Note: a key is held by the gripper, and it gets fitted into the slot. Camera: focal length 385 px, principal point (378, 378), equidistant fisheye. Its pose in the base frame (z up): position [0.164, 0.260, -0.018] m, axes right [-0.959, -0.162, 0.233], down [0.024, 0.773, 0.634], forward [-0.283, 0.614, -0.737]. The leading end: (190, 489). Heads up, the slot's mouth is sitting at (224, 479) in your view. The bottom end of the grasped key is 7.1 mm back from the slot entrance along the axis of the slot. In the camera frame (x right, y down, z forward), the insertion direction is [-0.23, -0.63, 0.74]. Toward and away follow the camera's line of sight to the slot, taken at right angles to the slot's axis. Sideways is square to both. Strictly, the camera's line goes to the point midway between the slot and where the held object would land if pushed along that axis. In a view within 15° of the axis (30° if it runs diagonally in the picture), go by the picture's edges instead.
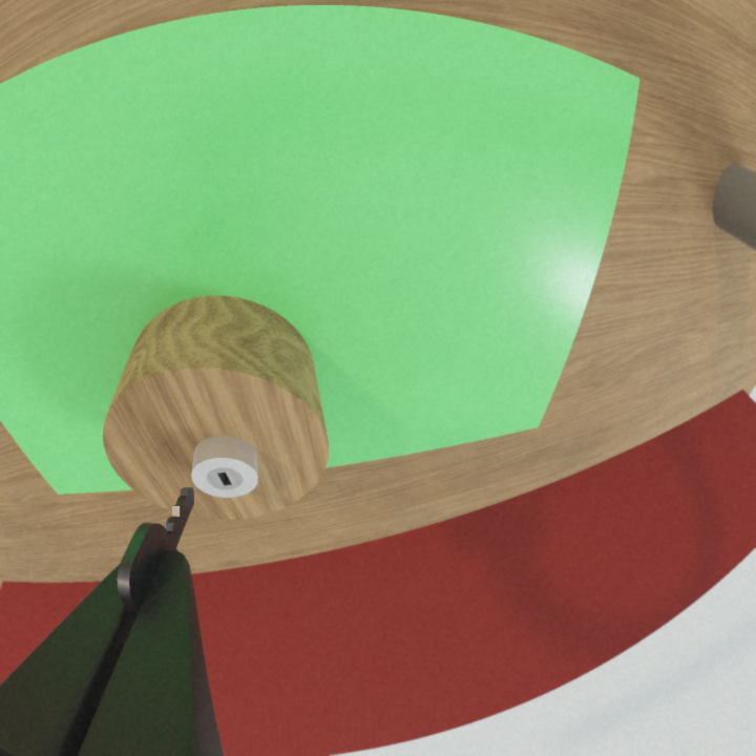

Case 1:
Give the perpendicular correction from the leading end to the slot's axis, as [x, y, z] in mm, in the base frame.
[-11.8, 3.9, 0.0]
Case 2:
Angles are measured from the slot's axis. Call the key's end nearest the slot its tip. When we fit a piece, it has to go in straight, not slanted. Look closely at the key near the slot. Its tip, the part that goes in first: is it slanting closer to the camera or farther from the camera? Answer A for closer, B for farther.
B
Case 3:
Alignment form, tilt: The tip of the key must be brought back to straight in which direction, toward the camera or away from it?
The tip must be brought back 10° toward the camera.
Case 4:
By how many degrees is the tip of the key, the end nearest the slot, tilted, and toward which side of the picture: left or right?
14° to the right
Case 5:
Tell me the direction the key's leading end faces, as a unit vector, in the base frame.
[-0.21, 0.21, -0.96]
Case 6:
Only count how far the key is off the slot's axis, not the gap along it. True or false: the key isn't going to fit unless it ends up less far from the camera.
False
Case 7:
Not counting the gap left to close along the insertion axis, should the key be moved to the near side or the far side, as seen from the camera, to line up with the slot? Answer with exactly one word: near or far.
far
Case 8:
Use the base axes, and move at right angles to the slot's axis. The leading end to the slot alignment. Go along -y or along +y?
+y
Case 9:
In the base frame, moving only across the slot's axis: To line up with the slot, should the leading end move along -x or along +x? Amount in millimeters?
11.8 mm -x
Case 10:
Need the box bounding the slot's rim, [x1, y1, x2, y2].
[217, 471, 232, 485]
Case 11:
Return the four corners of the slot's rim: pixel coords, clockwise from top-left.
(217, 473), (225, 471), (232, 484), (224, 485)
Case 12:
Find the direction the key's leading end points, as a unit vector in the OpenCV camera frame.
[-0.06, -0.45, 0.89]
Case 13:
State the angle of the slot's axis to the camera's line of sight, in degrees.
54
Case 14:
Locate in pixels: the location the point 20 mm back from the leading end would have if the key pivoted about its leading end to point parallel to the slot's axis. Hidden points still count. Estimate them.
(186, 541)
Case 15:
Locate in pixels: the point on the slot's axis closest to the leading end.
(224, 495)
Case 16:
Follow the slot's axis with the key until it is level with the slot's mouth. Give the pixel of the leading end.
(191, 473)
